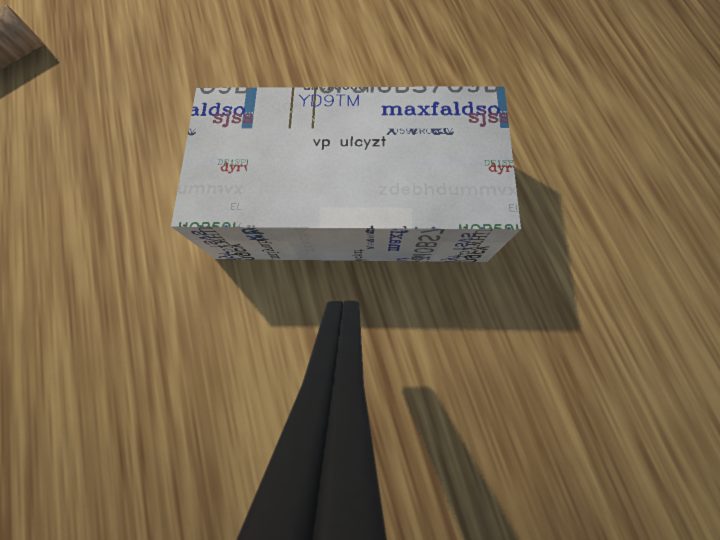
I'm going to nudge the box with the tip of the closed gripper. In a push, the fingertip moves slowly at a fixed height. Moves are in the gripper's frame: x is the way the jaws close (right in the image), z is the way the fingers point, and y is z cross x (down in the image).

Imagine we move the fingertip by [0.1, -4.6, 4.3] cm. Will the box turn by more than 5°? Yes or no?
No

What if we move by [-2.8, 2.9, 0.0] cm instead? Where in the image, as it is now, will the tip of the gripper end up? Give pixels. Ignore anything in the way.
[280, 362]

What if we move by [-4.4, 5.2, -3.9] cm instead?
[219, 490]
